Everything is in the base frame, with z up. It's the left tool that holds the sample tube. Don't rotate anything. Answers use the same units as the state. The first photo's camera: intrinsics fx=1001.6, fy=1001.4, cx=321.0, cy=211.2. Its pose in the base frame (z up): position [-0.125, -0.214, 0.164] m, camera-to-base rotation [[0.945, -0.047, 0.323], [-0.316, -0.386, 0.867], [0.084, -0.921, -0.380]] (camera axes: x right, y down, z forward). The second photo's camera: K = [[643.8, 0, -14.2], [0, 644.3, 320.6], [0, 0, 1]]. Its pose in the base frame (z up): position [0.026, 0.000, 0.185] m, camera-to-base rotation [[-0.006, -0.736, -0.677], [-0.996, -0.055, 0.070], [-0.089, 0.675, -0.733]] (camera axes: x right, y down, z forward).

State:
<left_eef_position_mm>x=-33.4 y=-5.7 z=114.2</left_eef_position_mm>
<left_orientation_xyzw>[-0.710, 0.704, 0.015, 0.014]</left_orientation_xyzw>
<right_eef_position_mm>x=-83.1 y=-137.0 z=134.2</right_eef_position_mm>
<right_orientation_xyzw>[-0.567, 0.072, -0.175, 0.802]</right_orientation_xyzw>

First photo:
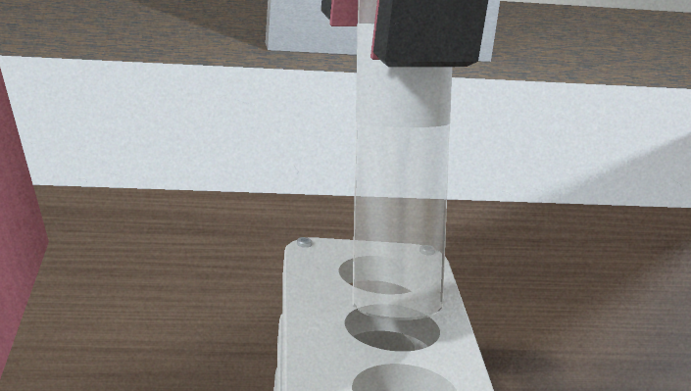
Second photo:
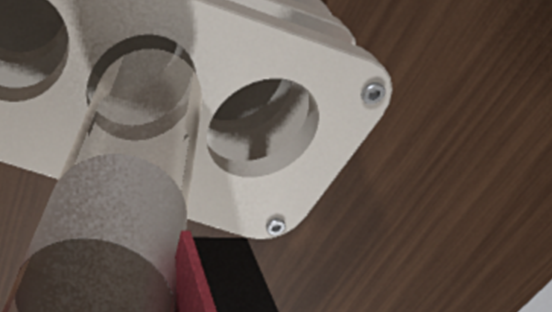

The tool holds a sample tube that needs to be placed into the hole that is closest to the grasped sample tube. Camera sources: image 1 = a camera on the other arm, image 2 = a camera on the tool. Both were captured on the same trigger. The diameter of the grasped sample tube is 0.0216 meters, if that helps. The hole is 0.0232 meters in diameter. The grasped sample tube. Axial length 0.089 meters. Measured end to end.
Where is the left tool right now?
x=-33.4 y=-5.7 z=114.2
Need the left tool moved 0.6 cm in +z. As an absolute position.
x=-33.4 y=-5.7 z=120.2
